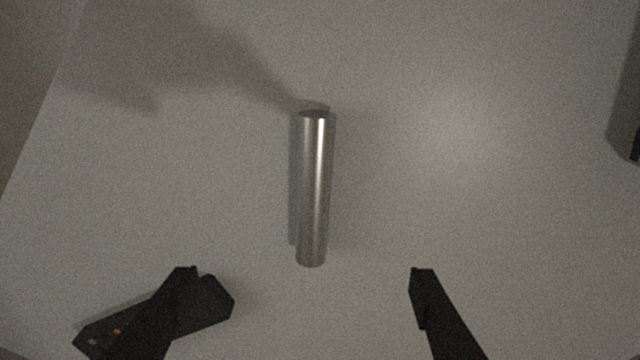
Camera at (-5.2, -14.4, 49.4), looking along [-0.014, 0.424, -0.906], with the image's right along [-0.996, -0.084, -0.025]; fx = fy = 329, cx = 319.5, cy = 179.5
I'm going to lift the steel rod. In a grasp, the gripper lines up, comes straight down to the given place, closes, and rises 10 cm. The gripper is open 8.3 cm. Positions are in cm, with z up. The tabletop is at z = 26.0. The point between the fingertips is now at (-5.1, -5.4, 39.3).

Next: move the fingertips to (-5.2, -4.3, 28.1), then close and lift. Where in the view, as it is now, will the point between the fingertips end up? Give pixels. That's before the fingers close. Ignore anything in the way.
(315, 181)

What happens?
It slips out of the fingers as they lift.
